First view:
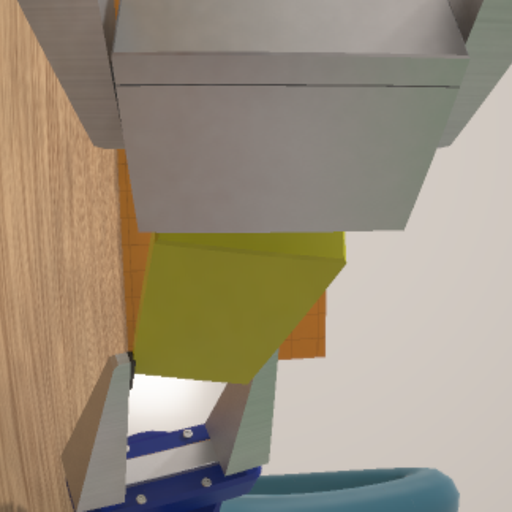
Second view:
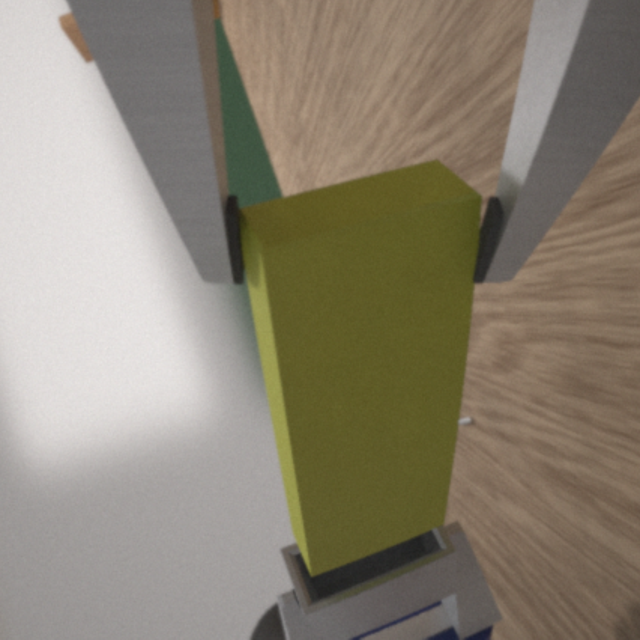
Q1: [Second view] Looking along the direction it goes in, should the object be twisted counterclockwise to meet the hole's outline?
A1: No.
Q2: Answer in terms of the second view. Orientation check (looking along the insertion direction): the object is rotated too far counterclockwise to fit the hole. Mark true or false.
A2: True
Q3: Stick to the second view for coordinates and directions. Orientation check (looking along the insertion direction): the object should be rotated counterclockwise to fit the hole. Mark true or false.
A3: False
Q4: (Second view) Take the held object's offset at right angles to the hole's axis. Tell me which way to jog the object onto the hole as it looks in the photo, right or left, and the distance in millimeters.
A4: Left, 3 millimeters
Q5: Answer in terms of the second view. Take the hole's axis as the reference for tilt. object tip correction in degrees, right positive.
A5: 8
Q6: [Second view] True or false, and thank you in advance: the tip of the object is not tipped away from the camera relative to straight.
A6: True
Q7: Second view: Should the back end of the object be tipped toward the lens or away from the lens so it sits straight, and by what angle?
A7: Toward the lens, 6°
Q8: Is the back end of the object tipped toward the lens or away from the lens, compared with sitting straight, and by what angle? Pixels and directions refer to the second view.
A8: Away from the lens, 6°
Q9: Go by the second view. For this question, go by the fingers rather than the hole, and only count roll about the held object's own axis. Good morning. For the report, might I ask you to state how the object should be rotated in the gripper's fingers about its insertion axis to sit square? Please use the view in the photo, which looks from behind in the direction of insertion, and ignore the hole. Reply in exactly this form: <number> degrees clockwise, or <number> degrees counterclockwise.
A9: 20 degrees clockwise
